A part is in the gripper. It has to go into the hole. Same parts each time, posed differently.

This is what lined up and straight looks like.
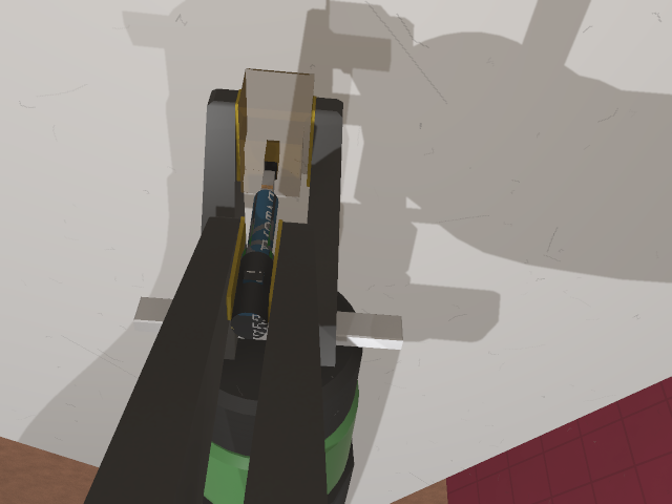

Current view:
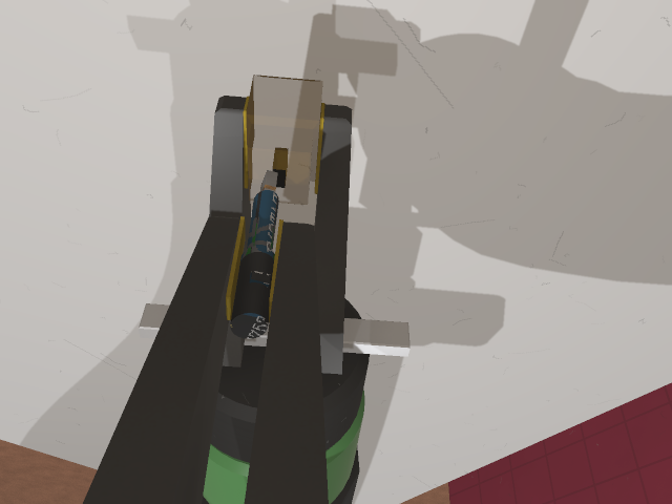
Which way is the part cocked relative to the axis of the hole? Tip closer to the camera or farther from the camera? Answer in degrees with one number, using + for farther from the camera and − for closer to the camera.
0

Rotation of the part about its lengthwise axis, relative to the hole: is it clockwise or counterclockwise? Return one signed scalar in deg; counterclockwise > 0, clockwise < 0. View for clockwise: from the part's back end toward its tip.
-16

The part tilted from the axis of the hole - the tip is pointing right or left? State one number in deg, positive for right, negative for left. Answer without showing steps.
0
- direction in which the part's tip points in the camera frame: [0.03, -0.78, 0.63]

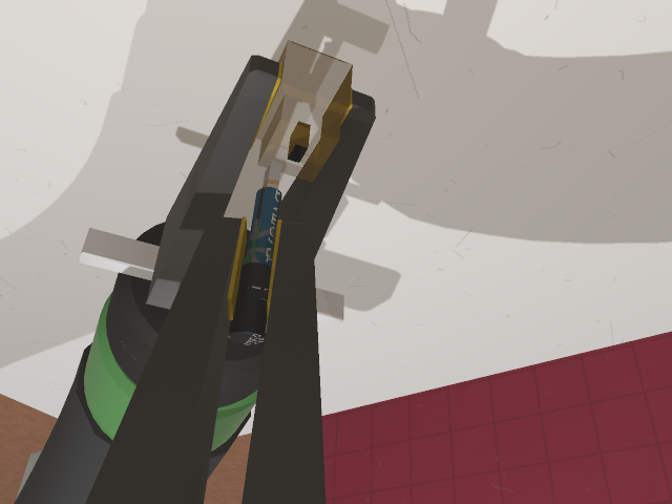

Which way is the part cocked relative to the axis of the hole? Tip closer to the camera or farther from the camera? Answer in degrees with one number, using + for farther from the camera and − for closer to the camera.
-10

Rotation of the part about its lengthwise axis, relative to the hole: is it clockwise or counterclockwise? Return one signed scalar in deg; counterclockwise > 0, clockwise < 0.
2

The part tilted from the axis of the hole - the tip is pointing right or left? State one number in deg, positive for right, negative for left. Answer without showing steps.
1
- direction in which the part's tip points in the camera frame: [0.10, -0.91, 0.41]

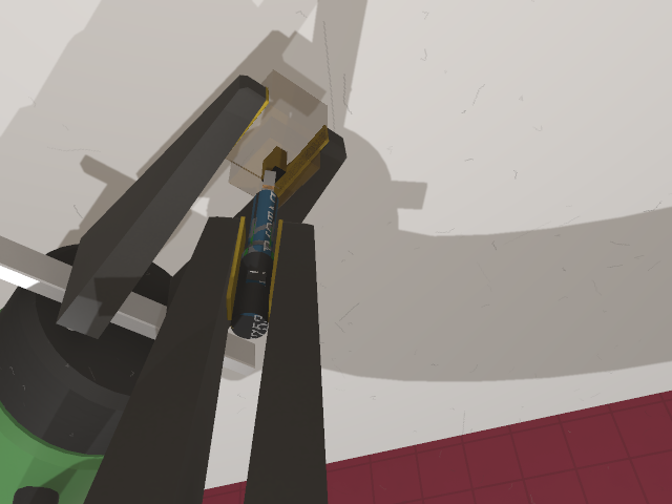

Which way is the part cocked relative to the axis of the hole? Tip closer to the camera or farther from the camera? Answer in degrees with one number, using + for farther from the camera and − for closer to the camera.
-4

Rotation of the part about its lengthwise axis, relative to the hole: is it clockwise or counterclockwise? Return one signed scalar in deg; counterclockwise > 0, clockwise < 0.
28

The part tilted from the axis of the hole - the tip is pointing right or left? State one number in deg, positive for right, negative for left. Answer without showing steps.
2
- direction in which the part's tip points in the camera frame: [0.03, -0.78, 0.63]

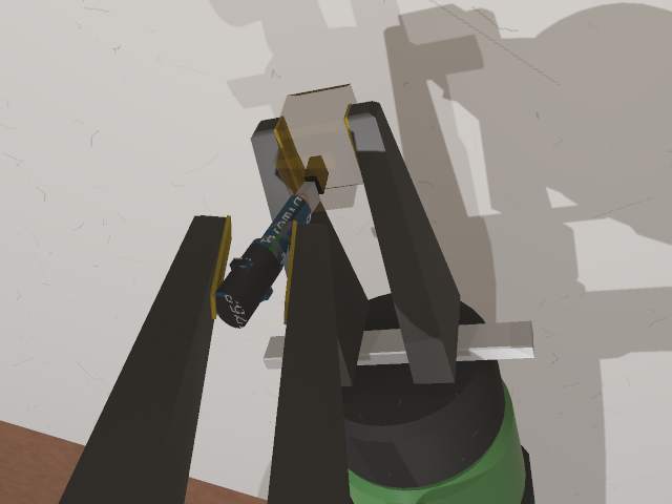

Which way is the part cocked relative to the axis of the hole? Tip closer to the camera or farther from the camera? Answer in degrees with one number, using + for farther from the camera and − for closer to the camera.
2

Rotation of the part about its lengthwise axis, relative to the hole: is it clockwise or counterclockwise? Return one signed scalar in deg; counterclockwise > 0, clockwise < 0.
0

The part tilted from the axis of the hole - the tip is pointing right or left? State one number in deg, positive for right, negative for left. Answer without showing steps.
14
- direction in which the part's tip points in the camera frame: [0.37, -0.63, 0.68]

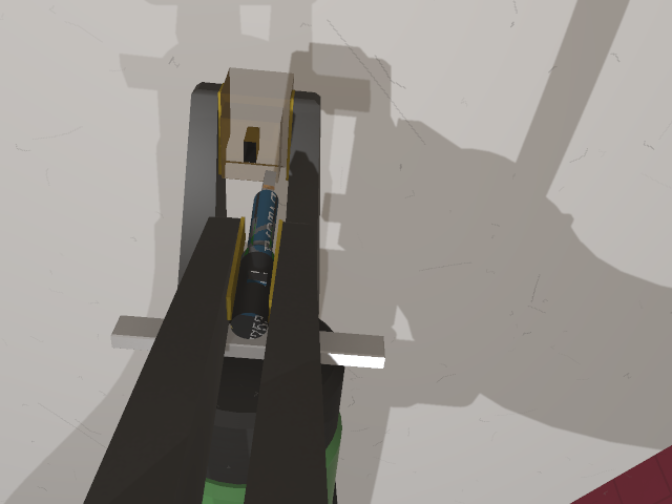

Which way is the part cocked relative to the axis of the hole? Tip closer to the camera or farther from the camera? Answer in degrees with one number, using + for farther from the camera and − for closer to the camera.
-11

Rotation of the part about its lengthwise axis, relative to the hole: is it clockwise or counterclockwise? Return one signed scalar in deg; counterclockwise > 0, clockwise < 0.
-9

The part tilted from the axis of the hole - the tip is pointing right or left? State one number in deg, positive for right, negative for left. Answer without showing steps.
-2
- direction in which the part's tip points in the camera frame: [0.03, -0.78, 0.63]

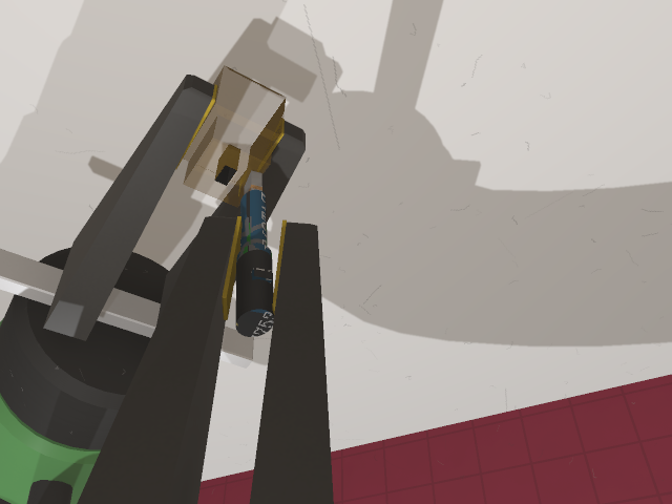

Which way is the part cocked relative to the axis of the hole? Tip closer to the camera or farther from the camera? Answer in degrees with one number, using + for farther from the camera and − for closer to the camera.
2

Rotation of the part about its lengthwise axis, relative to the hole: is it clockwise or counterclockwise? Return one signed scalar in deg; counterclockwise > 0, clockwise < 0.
9

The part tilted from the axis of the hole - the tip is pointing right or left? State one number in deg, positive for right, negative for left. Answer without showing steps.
-6
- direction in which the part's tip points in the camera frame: [-0.09, -0.76, 0.65]

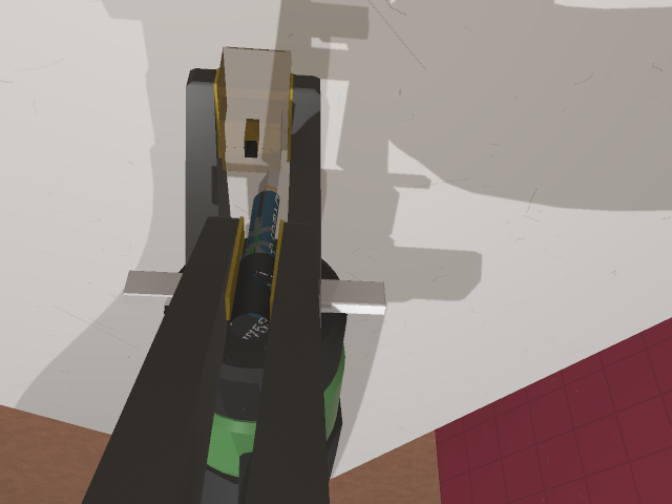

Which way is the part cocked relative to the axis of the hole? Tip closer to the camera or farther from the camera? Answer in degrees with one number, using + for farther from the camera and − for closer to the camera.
4

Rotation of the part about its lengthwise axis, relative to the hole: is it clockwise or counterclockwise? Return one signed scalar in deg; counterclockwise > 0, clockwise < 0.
-26

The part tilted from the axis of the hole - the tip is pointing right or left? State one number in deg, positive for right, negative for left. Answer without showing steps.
2
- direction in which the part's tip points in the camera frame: [0.03, -0.78, 0.63]
